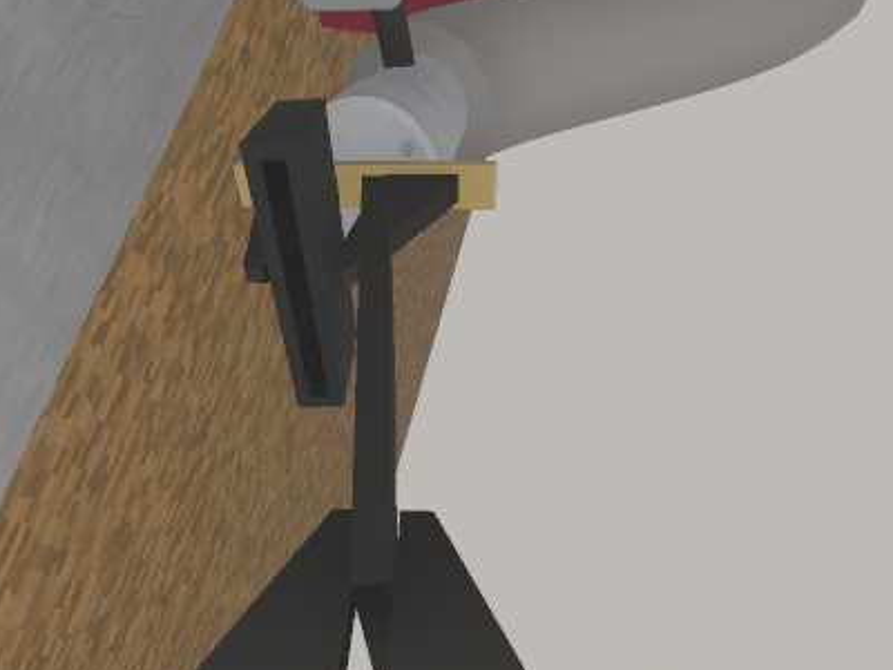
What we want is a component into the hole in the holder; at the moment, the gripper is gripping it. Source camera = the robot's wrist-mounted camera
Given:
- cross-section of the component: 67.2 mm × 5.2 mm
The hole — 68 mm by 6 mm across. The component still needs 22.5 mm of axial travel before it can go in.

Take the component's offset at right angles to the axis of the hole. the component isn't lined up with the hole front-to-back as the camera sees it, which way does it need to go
back, away from the camera
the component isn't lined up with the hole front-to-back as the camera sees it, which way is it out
forward, toward the camera
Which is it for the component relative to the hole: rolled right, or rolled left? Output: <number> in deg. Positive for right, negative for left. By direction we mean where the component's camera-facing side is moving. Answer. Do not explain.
4
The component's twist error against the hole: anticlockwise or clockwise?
The twist error is clockwise.
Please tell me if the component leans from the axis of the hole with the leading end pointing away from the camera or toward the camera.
Toward
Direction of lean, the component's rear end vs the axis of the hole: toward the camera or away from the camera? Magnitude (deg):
Away, 19 degrees
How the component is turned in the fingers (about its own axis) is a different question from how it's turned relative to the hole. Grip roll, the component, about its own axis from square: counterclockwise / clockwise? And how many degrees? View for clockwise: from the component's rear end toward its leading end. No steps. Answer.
0 degrees
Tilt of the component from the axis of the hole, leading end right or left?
Left
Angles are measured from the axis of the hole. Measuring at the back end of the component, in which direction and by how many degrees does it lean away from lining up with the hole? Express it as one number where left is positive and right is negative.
-8°
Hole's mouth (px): (299, 293)
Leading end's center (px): (382, 300)
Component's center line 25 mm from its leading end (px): (381, 388)
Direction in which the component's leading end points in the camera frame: [-0.03, -0.87, 0.49]
